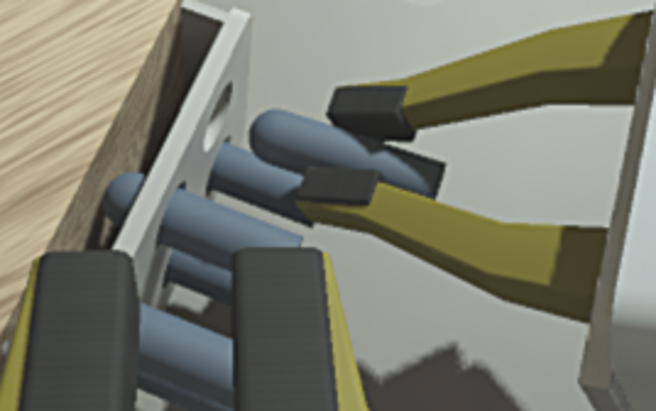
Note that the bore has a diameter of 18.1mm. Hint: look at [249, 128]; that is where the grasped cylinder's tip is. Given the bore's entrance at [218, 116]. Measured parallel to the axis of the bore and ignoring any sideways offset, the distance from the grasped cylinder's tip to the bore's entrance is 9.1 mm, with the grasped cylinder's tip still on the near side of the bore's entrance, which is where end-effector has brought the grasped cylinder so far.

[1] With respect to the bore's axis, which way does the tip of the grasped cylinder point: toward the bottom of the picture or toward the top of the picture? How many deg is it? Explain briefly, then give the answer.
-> Tip at [249, 128]
50 mm back along its center line: [430, 188]
If it were straight, that would be at [427, 195]
The difference has a component of 7.9 px toward the top of the picture
At about 3.85 px/mm, that's 7.9 / 3.85 = 2.1 mm
Its rear end leans asin(2.1 / 50) = 2° that way, so its tip points toward the bottom of the picture
Answer: down, 2 degrees

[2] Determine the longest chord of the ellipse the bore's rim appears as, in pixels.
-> 67 px

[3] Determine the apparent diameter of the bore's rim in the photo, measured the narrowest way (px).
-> 12 px

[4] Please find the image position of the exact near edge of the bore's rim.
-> [212, 114]

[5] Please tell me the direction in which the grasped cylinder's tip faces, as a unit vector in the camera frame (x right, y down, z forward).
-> [-0.94, -0.32, 0.09]

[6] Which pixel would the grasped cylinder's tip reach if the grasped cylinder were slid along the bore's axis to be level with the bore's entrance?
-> [218, 116]
